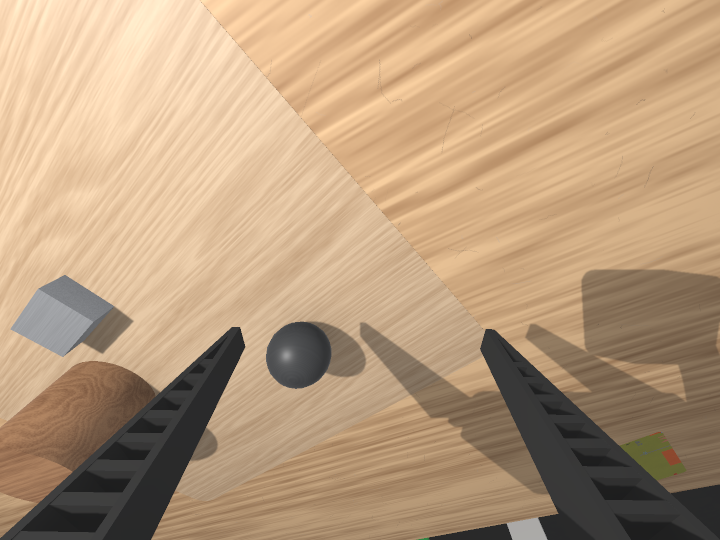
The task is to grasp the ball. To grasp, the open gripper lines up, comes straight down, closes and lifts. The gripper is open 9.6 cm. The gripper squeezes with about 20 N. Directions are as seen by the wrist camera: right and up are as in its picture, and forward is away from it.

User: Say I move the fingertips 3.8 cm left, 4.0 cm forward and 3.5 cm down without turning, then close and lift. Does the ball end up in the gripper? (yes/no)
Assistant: no
